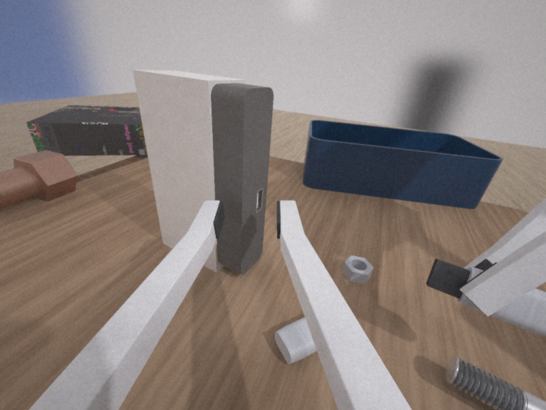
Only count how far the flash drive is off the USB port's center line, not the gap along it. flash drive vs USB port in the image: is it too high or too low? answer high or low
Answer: low
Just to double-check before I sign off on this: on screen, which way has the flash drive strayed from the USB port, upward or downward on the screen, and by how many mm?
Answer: Downward, 3.8 mm
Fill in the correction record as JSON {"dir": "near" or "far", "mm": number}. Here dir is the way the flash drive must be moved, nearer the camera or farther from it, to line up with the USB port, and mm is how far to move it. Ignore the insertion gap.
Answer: {"dir": "near", "mm": 2.9}
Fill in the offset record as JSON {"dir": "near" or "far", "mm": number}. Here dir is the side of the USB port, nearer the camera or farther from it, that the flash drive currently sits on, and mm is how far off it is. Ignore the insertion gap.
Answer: {"dir": "far", "mm": 2.9}
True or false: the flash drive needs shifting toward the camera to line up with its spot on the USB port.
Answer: True
